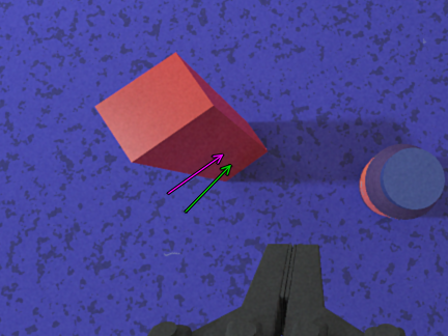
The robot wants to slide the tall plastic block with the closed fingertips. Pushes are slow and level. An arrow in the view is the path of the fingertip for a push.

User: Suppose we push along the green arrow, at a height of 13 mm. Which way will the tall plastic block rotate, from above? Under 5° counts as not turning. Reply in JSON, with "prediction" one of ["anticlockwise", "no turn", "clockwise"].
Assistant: {"prediction": "anticlockwise"}
